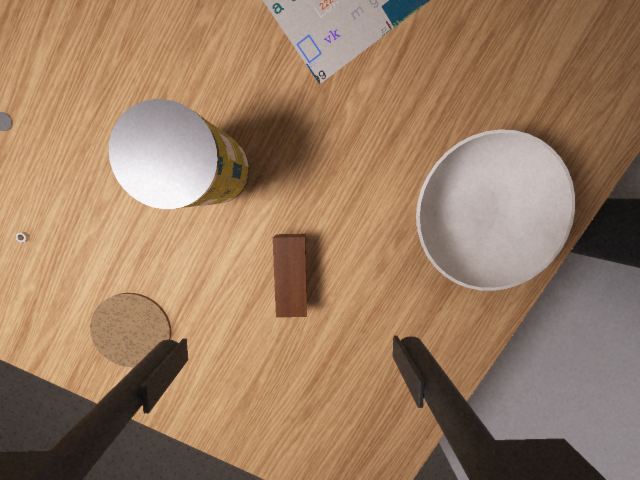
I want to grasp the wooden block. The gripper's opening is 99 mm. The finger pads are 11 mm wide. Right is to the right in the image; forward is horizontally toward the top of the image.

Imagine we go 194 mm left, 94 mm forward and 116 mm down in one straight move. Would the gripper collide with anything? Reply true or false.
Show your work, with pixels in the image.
Path of the gripper's tip: (291, 347) to (56, 168)
Height above the table: 191 mm to 75 mm
After 171 mm, a finger hits the can at (176, 208).
Answer: true
